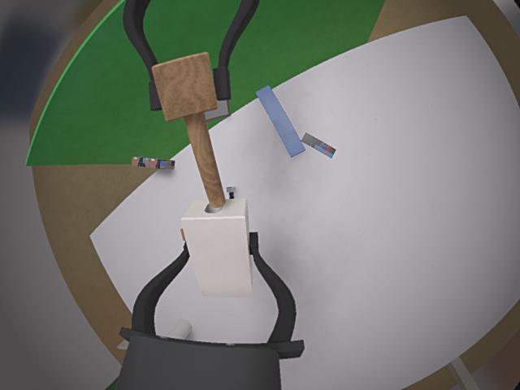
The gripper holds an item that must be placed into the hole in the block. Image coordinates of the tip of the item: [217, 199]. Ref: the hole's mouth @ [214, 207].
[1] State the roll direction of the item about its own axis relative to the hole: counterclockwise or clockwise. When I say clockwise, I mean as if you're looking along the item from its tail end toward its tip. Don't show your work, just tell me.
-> counterclockwise

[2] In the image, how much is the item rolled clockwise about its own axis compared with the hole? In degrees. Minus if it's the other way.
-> -13

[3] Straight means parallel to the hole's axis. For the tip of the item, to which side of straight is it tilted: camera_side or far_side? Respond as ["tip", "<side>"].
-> ["tip", "far_side"]

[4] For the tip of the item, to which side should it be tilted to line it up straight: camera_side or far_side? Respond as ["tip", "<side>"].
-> ["tip", "camera_side"]

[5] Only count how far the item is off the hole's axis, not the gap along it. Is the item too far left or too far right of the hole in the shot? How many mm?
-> Right, 3.2 mm

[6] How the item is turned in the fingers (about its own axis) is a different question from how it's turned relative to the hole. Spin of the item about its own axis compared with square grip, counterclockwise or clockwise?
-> counterclockwise

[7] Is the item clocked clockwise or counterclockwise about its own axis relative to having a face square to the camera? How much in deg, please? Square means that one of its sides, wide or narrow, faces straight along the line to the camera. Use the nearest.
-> 5° clockwise

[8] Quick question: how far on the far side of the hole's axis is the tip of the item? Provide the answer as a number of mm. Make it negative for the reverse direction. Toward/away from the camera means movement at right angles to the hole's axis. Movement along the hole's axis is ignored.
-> -0.8

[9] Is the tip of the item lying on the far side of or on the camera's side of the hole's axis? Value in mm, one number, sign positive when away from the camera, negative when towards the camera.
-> -0.8

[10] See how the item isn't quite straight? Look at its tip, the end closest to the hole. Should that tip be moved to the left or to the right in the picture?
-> Left

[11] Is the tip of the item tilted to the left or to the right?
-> The tip is tilted to the right.
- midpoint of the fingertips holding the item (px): [189, 104]
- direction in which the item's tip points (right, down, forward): [0.11, 0.76, 0.64]
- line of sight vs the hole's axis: 66°
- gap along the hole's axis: 5.8 mm
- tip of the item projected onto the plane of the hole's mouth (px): [218, 206]
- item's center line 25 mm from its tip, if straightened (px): [213, 168]
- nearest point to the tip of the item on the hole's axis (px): [213, 200]
